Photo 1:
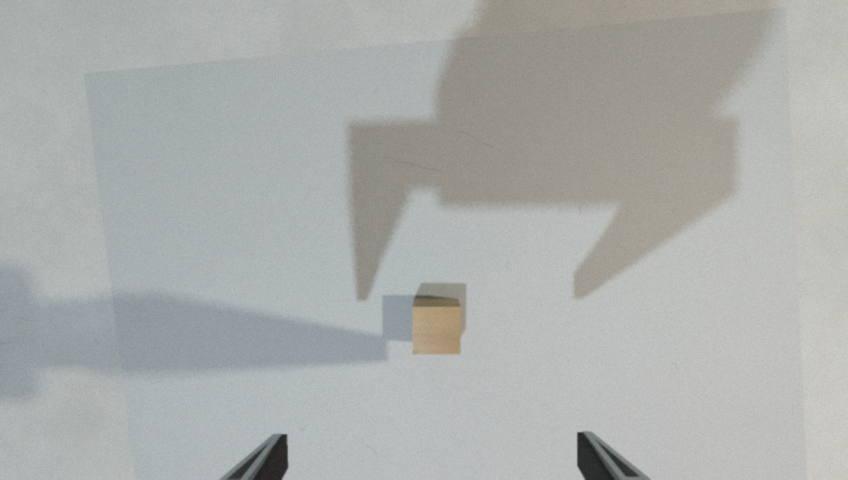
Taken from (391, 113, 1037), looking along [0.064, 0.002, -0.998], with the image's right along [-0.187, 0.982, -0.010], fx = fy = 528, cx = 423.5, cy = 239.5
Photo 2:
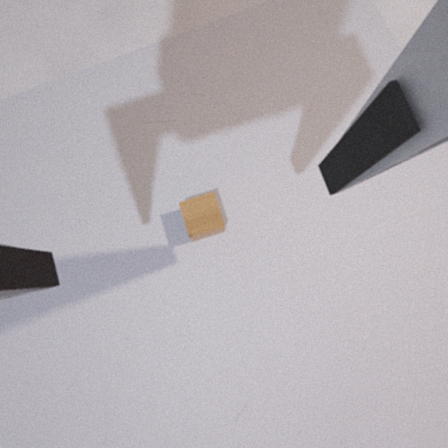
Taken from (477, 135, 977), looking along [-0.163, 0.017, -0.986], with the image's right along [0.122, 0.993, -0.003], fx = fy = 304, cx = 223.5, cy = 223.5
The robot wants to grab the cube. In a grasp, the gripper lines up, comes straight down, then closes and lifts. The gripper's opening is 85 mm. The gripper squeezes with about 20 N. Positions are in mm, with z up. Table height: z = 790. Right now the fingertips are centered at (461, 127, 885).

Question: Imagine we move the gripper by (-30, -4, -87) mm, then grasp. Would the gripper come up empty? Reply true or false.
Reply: false

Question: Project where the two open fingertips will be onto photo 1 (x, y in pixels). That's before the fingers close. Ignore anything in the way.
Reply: (341, 299) and (528, 297)
